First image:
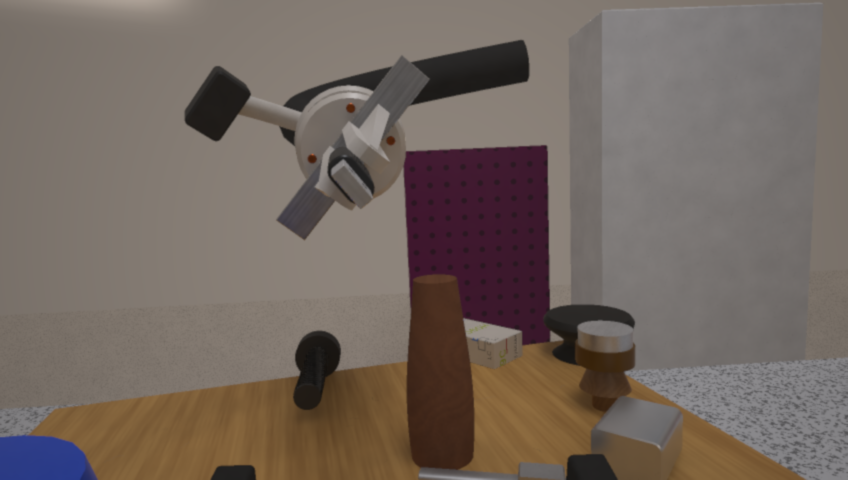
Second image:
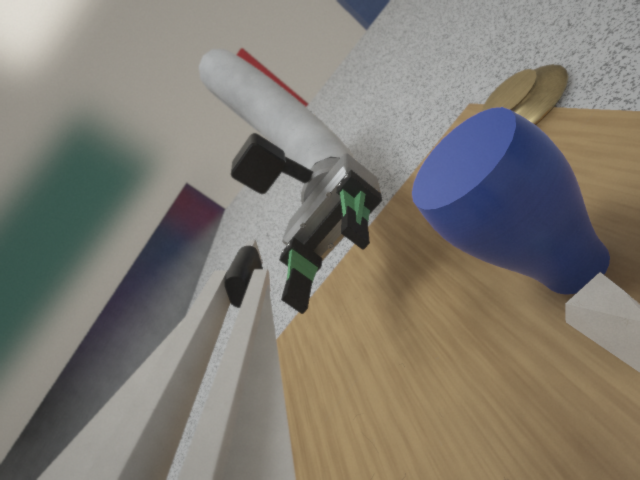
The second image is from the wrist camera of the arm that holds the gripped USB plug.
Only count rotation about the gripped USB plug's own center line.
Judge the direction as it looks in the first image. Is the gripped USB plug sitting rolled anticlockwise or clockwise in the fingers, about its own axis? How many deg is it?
clockwise, 12 deg

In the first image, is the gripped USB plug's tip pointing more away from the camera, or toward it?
toward
